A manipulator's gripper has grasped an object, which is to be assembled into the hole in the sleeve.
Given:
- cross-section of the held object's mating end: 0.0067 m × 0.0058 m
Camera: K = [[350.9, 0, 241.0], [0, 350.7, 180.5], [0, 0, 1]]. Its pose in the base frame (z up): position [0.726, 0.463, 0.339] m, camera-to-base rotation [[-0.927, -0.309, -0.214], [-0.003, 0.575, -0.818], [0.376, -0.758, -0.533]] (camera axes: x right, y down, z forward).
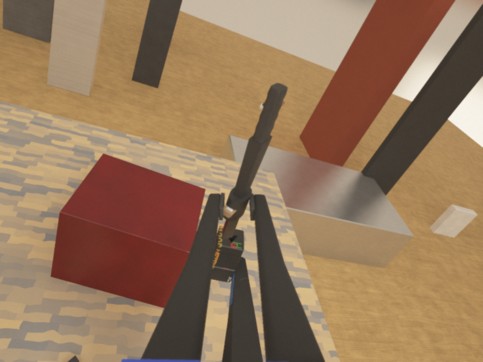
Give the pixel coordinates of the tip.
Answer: [225, 235]
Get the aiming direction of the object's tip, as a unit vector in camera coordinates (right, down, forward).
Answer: [-0.28, 0.79, 0.55]
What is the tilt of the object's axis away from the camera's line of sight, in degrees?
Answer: 47°
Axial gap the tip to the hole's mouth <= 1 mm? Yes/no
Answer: No
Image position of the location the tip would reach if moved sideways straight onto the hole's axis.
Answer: [240, 212]
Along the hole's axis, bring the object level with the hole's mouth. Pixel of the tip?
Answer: [216, 261]
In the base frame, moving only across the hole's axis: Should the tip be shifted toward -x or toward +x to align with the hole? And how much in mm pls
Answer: -x, 8 mm
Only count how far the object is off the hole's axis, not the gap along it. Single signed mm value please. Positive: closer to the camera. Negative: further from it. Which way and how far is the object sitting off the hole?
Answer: 23
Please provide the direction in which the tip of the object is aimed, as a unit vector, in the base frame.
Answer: [-0.10, 0.00, -0.99]
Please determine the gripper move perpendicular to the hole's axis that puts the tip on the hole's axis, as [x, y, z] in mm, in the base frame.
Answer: [-8.4, -21.7, 0.8]
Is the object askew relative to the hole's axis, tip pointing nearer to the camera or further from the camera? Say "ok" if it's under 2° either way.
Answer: ok
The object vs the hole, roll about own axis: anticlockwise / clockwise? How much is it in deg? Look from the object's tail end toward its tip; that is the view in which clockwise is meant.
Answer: Can't tell exactly from this view: probably between 50° clockwise and 18° clockwise. I'd look again from closer, or from another side.
